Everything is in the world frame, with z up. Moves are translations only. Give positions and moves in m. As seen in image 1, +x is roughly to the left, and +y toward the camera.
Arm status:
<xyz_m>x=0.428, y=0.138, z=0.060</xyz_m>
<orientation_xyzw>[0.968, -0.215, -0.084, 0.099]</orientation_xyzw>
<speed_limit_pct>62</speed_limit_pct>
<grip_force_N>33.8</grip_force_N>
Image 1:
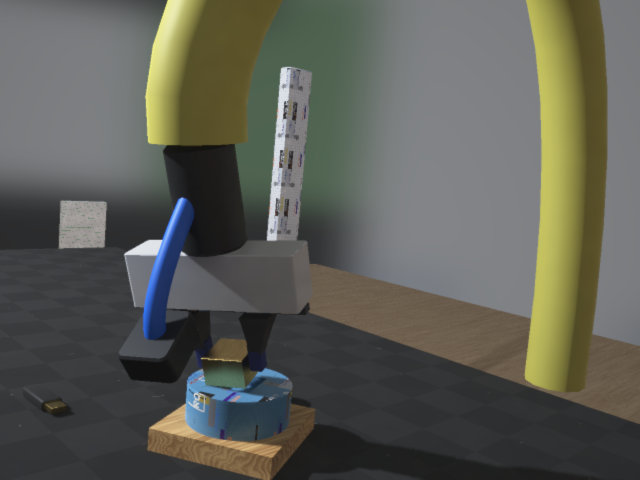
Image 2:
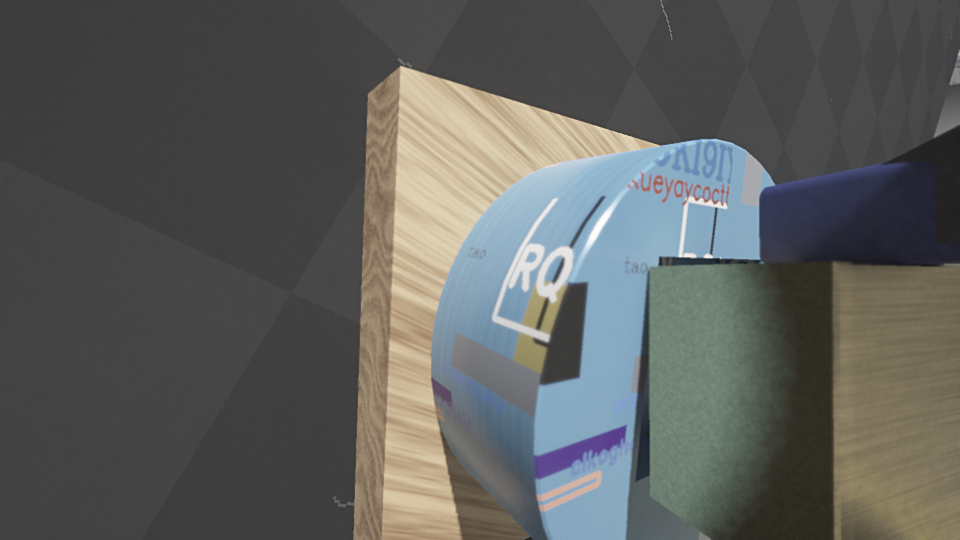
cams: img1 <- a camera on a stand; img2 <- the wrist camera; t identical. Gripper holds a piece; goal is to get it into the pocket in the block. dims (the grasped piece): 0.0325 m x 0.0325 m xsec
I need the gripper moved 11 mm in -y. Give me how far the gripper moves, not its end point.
x=0.000, y=-0.011, z=0.000
